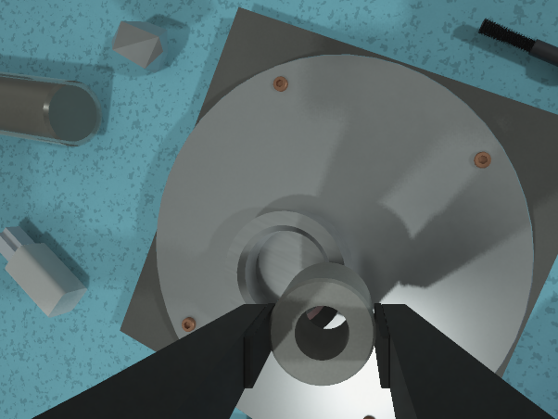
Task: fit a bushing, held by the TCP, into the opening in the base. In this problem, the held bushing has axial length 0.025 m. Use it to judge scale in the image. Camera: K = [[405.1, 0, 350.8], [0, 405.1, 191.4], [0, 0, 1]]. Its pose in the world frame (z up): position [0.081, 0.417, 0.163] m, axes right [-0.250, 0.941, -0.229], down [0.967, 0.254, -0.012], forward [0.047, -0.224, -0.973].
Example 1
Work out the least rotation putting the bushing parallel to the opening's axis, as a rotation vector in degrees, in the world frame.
[13, 3, 0]

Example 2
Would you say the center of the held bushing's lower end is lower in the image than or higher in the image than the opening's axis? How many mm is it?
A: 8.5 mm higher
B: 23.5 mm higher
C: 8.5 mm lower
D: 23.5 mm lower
C

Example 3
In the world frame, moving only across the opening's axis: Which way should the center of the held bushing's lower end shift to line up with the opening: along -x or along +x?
-x

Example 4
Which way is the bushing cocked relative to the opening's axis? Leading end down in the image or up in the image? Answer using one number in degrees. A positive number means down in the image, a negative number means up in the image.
-1

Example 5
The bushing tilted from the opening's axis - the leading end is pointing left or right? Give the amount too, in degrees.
13° left

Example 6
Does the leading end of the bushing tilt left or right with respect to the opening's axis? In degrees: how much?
13° left

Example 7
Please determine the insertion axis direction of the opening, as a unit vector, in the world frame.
[0.00, 0.00, -1.00]
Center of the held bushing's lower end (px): [327, 306]
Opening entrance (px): [283, 275]
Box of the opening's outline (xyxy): [242, 231, 325, 320]
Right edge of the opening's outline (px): [325, 277]
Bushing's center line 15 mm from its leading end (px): [324, 321]
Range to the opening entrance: 14.3 cm
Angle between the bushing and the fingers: 0°
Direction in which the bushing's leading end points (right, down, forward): [0.00, 0.00, 1.00]
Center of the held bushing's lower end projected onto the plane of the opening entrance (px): [330, 303]
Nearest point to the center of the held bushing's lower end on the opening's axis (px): [278, 277]
